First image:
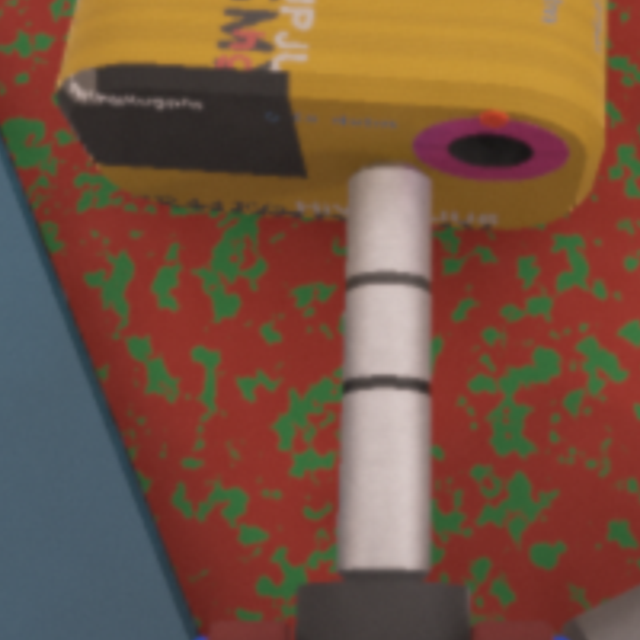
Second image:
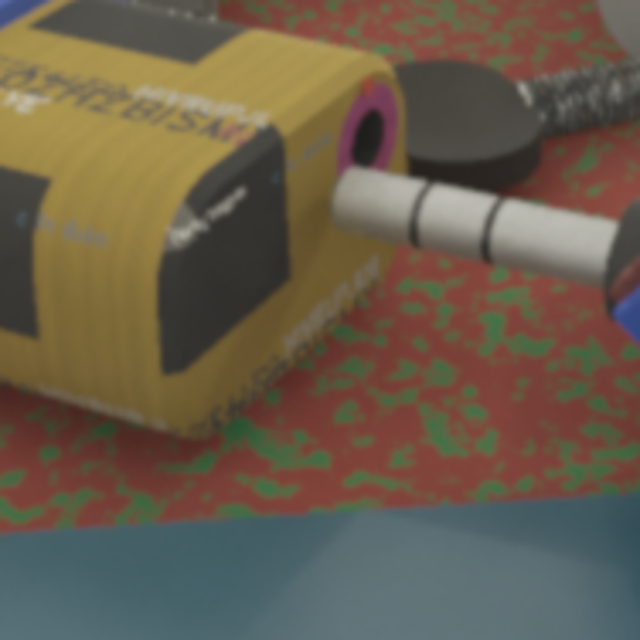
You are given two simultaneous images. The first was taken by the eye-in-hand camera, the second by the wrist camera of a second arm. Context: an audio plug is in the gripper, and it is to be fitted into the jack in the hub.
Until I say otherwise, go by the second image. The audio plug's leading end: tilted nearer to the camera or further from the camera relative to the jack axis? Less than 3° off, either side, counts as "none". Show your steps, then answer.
Leading end at [339, 197]
30 mm back along its center line: [626, 259]
If it were straight, that would be at [618, 266]
The difference has a component of 7.5 px further from the camera
At about 3.82 px/mm, that's 7.5 / 3.82 = 2.0 mm
Its rear end leans asin(2.0 / 30) = 4° that way, so its leading end points nearer to the camera
Answer: nearer
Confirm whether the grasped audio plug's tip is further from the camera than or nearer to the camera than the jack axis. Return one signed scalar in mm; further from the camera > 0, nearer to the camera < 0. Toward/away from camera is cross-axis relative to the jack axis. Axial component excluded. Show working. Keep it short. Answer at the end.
The second image: leading end at [339, 197], jack at [367, 140]
The first image: leading end at [389, 171], jack at [490, 150]
Let g be the gap along the axis, d the offset away from the second image's camera, and s the offset downward in the second image
s ≈ 6.1 mm
In the second image it looks -1.4 mm out along the axis: 0.89 g + 0.46 d - 0.01 s = -1.4
In the first image it looks -7.7 mm across the axis (right is positive): 0.83 d - 0.55 s = -7.7
Solving: g = 1.2 mm, d = -5.2 mm
Answer: -5.2
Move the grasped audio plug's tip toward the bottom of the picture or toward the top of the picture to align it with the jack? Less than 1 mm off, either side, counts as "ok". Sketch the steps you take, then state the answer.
Leading end at [339, 197], jack at [367, 140]
Gap along the axis ≈ 1.3 mm
Pushed straight in, it lands at [328, 194]
Its miss has a component of 61.8 px toward the bottom of the picture
Scale that way ≈ 10.17 px/mm
Offset = 61.8 / 10.17 = 6.1 mm
Answer: up
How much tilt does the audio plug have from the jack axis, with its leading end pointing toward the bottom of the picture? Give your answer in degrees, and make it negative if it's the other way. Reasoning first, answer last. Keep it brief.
Leading end at [339, 197]
30 mm back along its center line: [626, 259]
If it were straight, that would be at [618, 266]
The difference has a component of 8.1 px toward the top of the picture
At about 10.88 px/mm, that's 8.1 / 10.88 = 0.7 mm
Its rear end leans asin(0.7 / 30) = 1° that way, so its leading end points toward the bottom of the picture
Answer: 1
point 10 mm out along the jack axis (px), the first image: [484, 276]
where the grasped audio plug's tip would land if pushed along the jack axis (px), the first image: [391, 156]
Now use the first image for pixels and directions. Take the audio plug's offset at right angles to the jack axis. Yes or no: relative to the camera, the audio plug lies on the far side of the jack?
Yes
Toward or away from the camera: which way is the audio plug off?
Away from the camera
